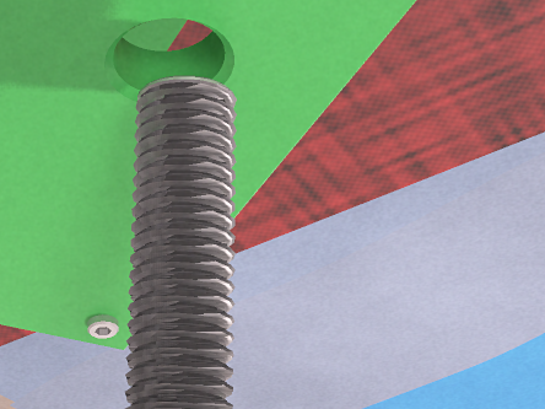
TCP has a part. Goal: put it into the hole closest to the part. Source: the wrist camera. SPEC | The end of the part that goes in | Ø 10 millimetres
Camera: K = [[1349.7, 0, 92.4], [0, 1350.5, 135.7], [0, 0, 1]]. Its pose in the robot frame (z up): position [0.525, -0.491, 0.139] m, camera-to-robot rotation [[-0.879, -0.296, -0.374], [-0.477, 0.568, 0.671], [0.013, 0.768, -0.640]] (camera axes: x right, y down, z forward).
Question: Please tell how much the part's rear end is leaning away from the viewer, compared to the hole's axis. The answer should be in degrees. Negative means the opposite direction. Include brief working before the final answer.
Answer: If it were straight, the part would be seen about 49° from end-on
It's seen about 65° from end-on
Its rear end leans 65 - 49 = 16° away from the viewer, so its leading end points toward the viewer
=> 16
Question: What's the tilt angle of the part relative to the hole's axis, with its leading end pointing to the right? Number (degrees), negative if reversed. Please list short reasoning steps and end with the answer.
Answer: Leading end at (186, 95)
20 mm back along its center line: (181, 289)
If it were straight, that would be at (199, 262)
The difference has a component of 19.5 px to the left
At about 10.98 px/mm, that's 19.5 / 10.98 = 1.8 mm
Its rear end leans asin(1.8 / 20) = 5° that way, so its leading end points to the right
=> 5
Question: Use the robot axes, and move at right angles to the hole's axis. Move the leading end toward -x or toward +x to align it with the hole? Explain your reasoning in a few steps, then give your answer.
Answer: Move to the right ≈ -1.4 mm, along [-0.83, -0.56, 0.00]
Move away from the viewer ≈ -0.9 mm, along [-0.56, 0.83, 0.00]
x: -1.4 × -0.83 + -0.9 × -0.56 = 1.7 mm
=> +x
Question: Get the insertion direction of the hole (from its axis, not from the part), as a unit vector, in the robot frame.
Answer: [0.00, 0.00, -1.00]
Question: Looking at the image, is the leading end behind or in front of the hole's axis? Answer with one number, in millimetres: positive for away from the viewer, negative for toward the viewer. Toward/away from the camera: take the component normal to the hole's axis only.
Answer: 0.9
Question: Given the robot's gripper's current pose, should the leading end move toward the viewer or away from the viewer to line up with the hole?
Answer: toward
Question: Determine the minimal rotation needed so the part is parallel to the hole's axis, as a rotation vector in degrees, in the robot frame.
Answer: [16, 5, 0]
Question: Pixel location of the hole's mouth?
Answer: (169, 64)
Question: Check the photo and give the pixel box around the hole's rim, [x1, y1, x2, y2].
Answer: [113, 24, 225, 101]
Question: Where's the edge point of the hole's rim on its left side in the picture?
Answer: (113, 68)
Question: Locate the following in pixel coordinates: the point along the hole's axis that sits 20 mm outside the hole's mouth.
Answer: (180, 225)
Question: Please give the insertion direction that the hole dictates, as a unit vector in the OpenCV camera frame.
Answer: [-0.01, -0.77, 0.64]
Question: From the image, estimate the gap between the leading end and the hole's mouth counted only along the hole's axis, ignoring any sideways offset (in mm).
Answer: 3.6 mm
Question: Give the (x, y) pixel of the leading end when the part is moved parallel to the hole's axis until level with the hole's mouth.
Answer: (184, 68)
